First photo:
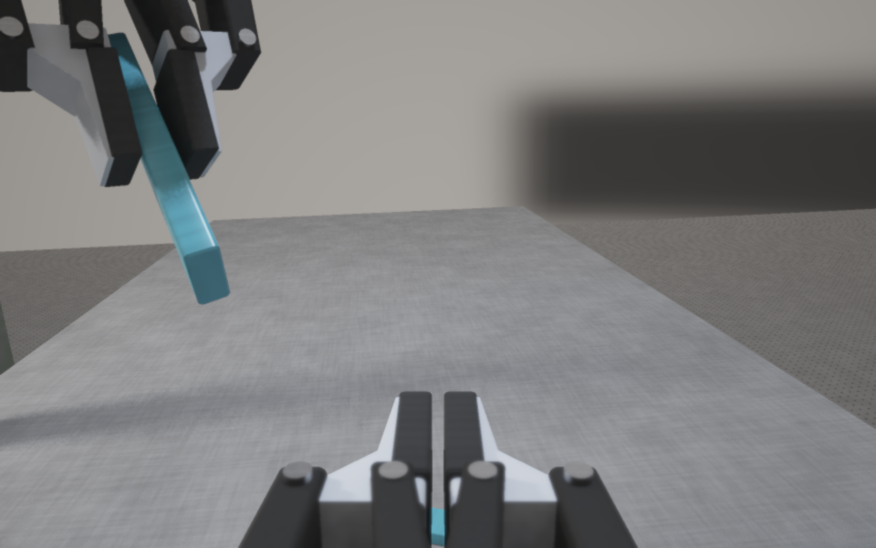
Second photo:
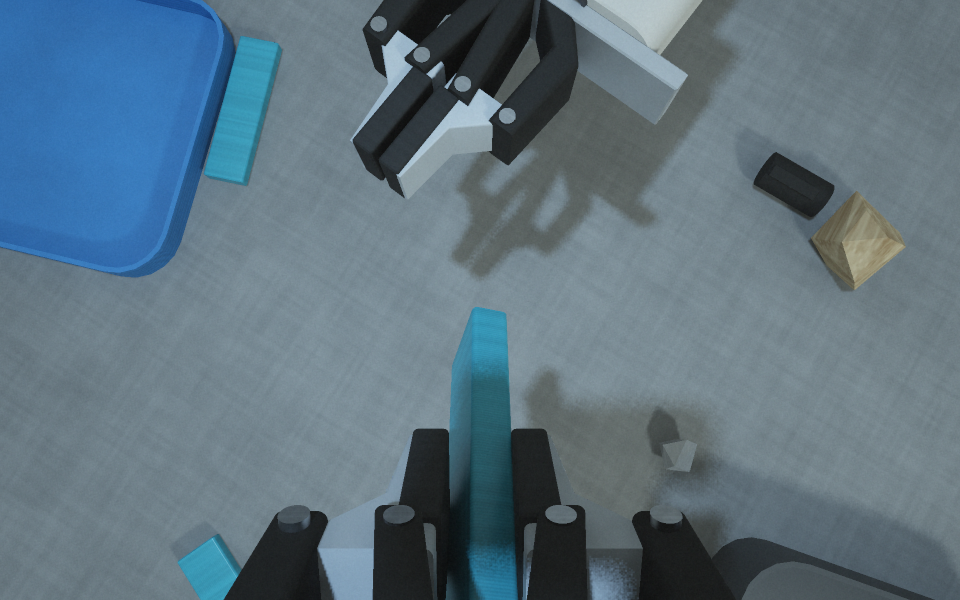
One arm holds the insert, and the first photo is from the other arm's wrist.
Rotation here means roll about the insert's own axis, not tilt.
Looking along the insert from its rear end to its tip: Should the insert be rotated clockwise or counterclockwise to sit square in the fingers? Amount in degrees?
14.9 degrees counterclockwise

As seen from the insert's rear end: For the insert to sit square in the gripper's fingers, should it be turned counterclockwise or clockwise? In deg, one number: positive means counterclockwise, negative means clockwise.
14.9

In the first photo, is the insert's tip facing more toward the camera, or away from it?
Toward
